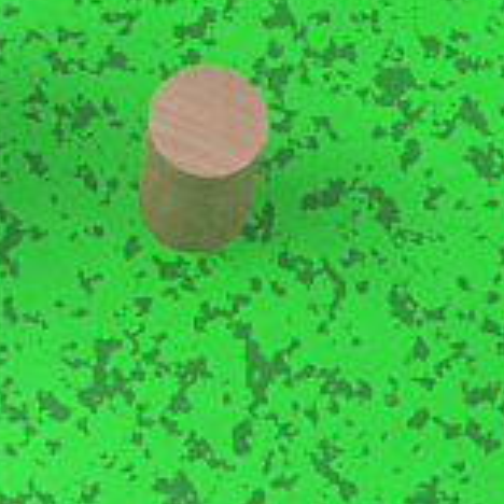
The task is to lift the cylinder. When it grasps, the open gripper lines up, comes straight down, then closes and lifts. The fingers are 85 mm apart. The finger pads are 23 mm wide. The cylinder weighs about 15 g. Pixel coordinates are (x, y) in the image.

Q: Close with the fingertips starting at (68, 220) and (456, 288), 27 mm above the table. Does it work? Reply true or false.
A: false
